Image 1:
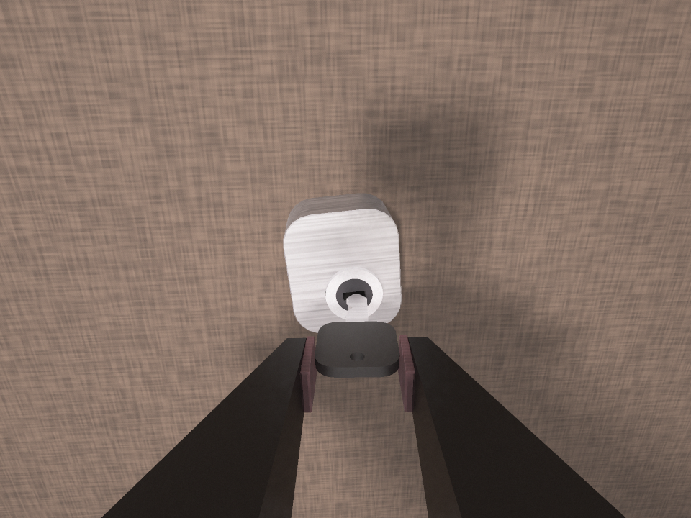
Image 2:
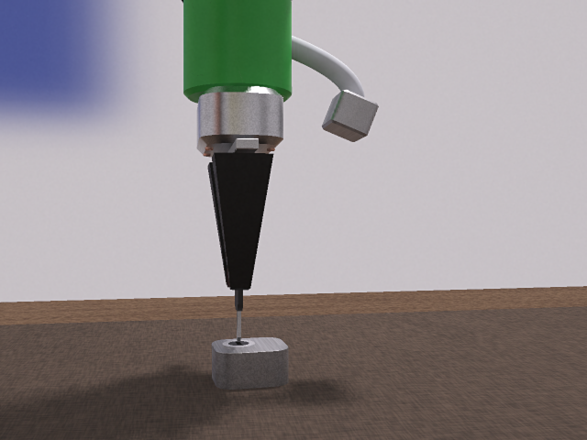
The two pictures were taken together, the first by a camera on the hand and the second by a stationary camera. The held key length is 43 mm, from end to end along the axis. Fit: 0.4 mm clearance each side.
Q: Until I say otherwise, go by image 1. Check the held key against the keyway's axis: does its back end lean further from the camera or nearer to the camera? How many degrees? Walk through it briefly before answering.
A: If it were straight, the held key would be seen about 28° from end-on
It's seen about 27° from end-on
Its back end leans 28 - 27 = 1° nearer to the camera, so its leading end points further from the camera
Answer: 1 deg nearer

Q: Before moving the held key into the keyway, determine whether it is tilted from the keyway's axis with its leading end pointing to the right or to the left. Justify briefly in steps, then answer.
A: Leading end at (356, 297)
30 mm back along its center line: (357, 344)
If it were straight, that would be at (365, 345)
The difference has a component of 7.9 px to the left
At about 3.45 px/mm, that's 7.9 / 3.45 = 2.3 mm
Its back end leans asin(2.3 / 30) = 4° that way, so its leading end points to the right
Answer: Right

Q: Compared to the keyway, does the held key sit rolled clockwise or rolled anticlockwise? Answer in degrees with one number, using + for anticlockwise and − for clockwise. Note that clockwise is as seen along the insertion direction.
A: -4
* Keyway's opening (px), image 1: (354, 295)
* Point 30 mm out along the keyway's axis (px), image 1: (362, 342)
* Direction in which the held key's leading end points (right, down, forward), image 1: [0.02, -0.37, 0.93]
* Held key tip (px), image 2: (238, 341)
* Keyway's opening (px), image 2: (238, 343)
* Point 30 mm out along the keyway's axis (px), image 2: (238, 296)
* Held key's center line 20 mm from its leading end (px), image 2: (238, 309)
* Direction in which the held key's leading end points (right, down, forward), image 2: [0.00, 1.00, -0.02]
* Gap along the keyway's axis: 1.5 mm
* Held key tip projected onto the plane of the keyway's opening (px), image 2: (238, 343)
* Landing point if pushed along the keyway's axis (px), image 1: (355, 295)

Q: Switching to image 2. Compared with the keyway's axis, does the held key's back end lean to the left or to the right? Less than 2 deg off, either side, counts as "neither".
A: neither
